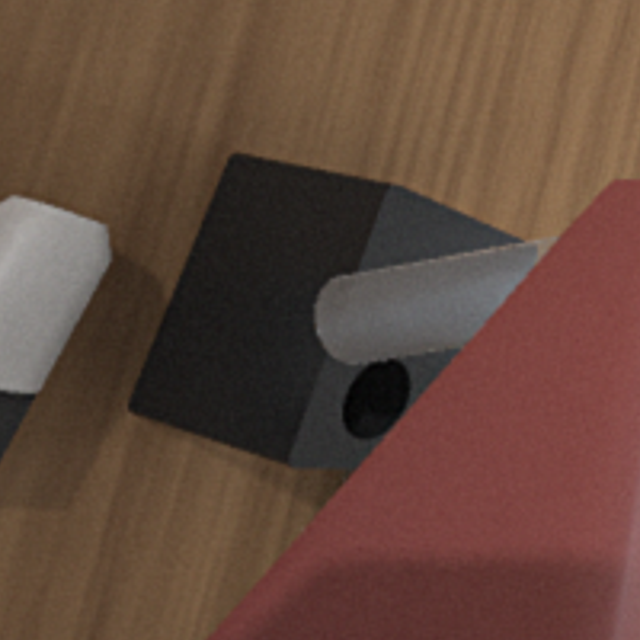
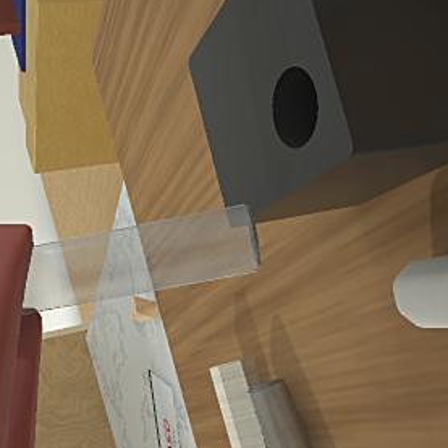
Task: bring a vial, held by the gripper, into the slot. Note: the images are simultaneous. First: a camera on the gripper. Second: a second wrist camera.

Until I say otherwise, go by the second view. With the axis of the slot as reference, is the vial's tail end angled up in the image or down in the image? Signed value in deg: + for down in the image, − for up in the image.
2.5
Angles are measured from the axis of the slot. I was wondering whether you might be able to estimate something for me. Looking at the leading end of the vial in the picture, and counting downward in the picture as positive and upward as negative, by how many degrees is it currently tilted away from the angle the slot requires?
-2.5°
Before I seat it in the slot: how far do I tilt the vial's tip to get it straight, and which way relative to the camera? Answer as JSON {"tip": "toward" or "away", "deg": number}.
{"tip": "away", "deg": 22.0}
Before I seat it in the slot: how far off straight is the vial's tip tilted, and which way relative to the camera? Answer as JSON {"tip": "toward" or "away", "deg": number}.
{"tip": "toward", "deg": 22.0}
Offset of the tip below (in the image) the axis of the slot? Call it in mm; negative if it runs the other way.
30.6
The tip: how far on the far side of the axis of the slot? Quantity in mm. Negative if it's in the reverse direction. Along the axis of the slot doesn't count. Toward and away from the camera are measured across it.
8.7
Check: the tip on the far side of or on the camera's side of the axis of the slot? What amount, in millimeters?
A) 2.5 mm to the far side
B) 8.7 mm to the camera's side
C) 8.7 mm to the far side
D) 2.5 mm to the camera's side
C
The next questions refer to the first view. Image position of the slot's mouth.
(378, 398)
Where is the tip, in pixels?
(345, 321)
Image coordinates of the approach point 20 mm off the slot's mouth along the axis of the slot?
(447, 419)
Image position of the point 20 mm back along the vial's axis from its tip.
(435, 305)
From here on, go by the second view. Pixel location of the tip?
(253, 237)
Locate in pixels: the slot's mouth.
(293, 108)
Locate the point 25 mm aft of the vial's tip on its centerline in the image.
(160, 255)
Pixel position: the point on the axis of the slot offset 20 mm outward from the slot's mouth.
(220, 117)
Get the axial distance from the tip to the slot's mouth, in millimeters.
10.3
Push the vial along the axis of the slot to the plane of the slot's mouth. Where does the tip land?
(287, 231)
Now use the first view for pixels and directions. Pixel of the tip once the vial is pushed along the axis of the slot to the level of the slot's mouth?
(306, 310)
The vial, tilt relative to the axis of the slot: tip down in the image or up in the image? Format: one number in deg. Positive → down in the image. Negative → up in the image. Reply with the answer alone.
22.1
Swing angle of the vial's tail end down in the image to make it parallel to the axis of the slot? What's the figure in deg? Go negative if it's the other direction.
22.1
